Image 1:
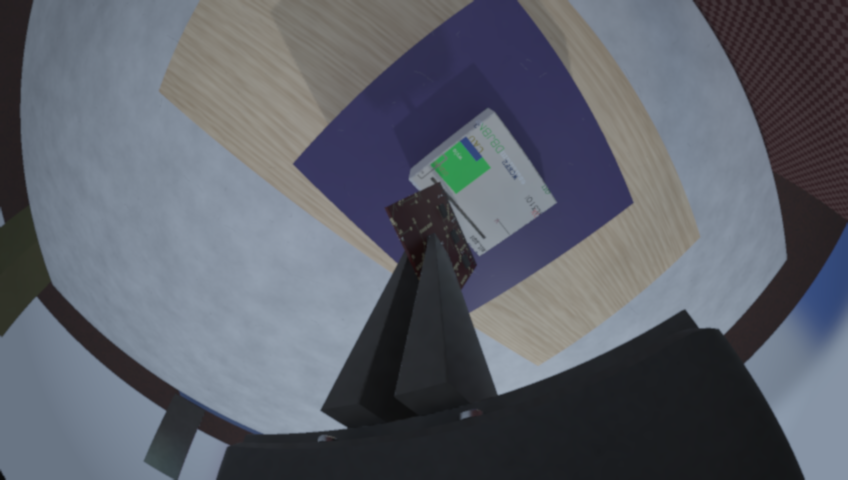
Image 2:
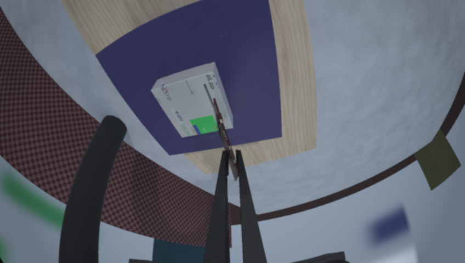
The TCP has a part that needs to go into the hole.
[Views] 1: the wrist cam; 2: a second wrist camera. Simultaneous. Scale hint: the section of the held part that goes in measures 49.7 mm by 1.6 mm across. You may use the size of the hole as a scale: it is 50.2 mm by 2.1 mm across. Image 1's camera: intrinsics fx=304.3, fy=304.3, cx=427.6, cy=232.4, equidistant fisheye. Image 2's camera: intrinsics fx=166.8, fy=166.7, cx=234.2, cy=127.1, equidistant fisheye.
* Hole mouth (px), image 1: (459, 209)
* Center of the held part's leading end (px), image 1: (458, 224)
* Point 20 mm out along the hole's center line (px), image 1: (463, 226)
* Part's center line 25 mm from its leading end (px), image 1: (441, 240)
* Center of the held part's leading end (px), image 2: (216, 114)
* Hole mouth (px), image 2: (213, 107)
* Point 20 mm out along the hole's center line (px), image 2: (212, 122)
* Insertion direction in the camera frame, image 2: [-0.03, -0.73, 0.68]
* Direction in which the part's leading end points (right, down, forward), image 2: [-0.31, -0.87, 0.38]
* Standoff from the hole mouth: 1.23 cm
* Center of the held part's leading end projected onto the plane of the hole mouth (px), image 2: (217, 105)
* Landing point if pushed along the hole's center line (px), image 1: (456, 214)
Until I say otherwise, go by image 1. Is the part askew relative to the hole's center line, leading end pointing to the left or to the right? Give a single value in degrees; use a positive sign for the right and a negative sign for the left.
21
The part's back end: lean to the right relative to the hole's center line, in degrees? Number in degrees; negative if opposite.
-21
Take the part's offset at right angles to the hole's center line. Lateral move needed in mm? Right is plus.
2.5 mm
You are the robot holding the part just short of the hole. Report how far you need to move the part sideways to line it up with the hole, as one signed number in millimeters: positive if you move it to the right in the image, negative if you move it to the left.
+2.5 mm
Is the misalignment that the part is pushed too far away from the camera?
Yes
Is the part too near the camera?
No
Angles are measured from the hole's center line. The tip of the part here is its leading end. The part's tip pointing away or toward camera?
away
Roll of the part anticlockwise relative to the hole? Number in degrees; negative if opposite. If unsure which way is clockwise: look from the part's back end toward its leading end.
-11
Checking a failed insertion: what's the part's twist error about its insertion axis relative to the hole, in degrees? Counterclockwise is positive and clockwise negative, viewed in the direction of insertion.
-11°
